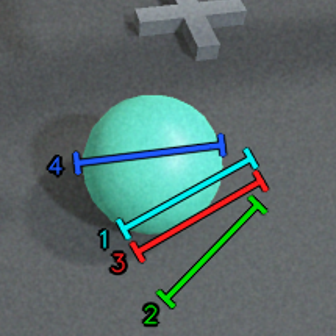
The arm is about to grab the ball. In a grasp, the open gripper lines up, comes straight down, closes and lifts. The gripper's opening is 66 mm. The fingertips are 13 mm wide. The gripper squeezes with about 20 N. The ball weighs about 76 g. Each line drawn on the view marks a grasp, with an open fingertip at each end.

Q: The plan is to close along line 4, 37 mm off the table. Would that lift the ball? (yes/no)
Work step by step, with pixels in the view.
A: Open fingertips: (77, 163) and (221, 145)
Way in: clear.
The fingers overlap it by 25 mm from their tips.
Width at the pads: 60 mm
Once gripped, the pads press on it about 10° from head-on.
Weight: about 76 g
Center of mass: (152, 164), 1 mm horizontally from the middle of where it's gripped
The pads can hold that.
Answer: yes
